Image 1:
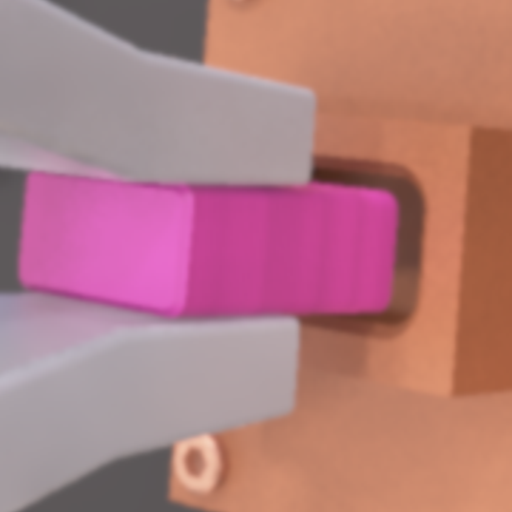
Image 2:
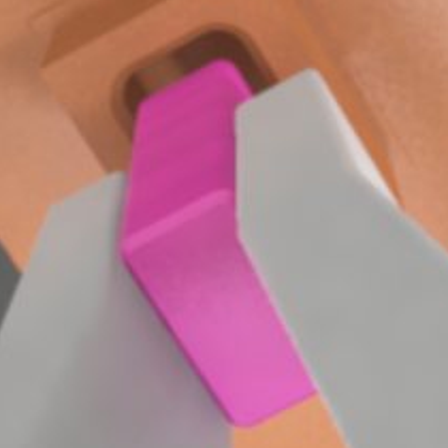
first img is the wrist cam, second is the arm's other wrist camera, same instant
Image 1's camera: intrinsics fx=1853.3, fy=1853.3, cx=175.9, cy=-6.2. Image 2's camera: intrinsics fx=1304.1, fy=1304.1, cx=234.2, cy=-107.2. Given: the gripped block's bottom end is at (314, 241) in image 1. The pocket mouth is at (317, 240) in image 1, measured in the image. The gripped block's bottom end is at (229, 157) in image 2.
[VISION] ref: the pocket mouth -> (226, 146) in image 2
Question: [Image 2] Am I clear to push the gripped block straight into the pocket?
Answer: Yes. It's lined up and straight, so push it straight in.
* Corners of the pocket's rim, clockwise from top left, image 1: (233, 158), (419, 178), (408, 330), (222, 297)
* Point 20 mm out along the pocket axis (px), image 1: (179, 240)
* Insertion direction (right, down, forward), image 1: [0.68, 0.10, 0.73]
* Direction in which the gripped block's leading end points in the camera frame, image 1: [0.68, 0.11, 0.73]
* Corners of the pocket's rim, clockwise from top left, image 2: (110, 88), (229, 23), (339, 203), (223, 264)
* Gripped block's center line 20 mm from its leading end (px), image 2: (232, 254)
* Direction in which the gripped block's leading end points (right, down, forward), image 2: [-0.02, -0.24, 0.97]
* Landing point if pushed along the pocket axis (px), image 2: (229, 151)
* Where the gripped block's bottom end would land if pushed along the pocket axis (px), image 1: (322, 241)
